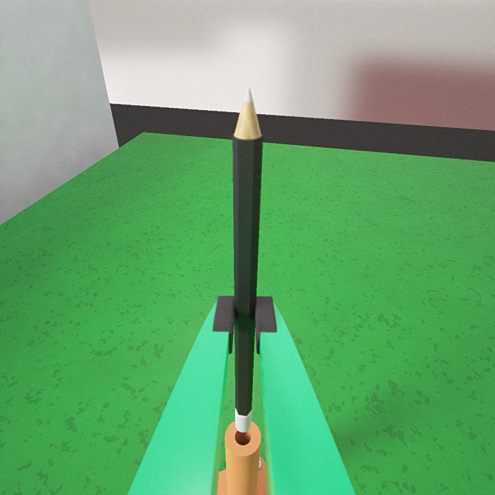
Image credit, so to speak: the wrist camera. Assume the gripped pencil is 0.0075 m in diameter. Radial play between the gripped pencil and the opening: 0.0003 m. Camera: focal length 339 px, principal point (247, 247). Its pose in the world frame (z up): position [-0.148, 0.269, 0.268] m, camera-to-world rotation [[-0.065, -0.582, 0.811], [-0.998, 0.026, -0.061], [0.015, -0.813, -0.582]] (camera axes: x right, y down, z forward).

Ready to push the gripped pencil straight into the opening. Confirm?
Yes. It's lined up and straight, so guide it straight in.
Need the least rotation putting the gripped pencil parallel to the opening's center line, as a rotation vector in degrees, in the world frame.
[0, 0, 0]
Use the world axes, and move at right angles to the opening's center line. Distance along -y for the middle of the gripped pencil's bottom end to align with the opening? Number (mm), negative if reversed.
0.0
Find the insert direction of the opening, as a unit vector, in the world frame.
[0.00, 0.00, -1.00]
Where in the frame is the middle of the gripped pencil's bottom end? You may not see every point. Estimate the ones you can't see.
(243, 425)
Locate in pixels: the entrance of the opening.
(242, 436)
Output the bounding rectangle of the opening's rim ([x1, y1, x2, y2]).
[234, 428, 251, 445]
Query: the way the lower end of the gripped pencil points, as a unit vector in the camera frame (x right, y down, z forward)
[-0.02, 0.81, 0.58]
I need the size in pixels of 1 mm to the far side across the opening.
2.1
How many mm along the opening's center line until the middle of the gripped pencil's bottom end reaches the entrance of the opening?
11.1 mm
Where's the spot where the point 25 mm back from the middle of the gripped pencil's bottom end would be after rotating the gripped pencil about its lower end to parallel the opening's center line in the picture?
(243, 396)
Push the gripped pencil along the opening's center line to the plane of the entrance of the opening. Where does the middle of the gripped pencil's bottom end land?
(243, 436)
